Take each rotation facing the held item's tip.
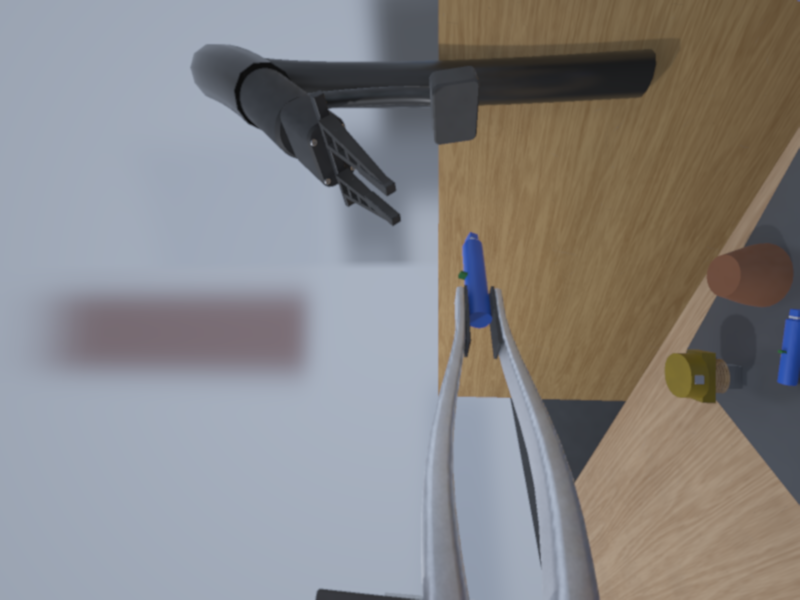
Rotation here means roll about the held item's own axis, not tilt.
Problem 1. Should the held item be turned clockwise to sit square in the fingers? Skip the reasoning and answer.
yes

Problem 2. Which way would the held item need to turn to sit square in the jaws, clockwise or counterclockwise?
clockwise
